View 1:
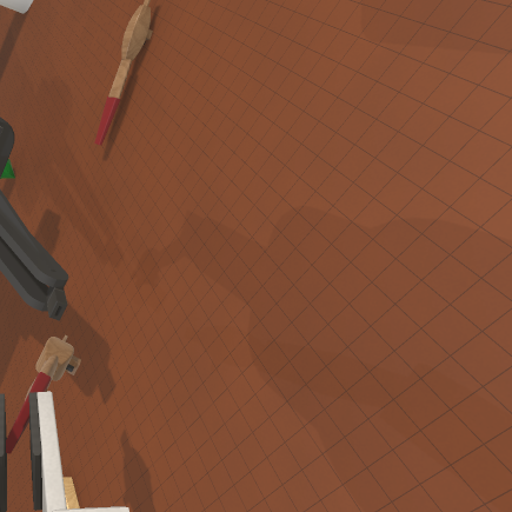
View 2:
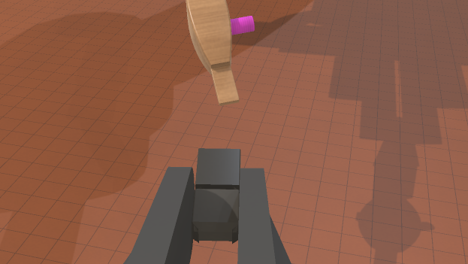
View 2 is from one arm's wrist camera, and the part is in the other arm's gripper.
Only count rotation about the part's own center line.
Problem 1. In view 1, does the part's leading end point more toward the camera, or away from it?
away
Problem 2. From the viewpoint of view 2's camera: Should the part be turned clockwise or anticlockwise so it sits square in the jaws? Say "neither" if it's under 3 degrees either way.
clockwise
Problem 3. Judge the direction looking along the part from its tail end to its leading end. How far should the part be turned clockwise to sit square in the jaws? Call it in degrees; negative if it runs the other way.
-28
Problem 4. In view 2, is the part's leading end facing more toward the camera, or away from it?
toward
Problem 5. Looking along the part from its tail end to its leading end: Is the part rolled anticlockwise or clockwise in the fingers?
clockwise
